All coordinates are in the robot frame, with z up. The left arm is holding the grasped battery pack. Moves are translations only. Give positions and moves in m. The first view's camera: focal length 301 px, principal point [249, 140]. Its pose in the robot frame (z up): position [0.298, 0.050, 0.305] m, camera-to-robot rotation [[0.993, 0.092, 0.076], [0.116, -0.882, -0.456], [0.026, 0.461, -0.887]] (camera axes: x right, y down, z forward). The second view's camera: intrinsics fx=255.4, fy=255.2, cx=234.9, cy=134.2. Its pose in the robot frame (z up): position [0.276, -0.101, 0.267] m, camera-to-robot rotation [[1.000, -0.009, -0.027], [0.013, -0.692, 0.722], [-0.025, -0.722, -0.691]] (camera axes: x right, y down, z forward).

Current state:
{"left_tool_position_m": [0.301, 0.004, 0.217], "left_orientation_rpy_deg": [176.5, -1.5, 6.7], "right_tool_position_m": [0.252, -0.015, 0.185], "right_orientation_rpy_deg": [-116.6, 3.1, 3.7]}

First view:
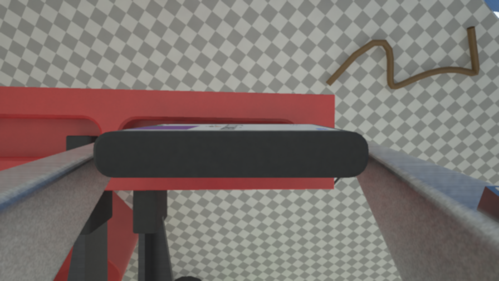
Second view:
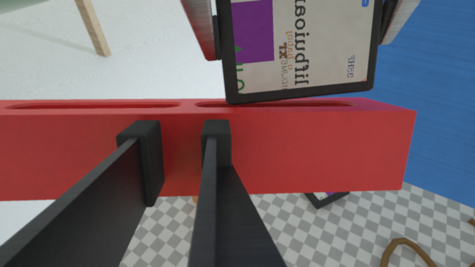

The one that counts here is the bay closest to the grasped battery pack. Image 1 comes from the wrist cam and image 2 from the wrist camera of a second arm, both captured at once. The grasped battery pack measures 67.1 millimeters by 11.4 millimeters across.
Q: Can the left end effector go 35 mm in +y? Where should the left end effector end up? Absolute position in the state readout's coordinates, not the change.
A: [0.301, 0.039, 0.217]
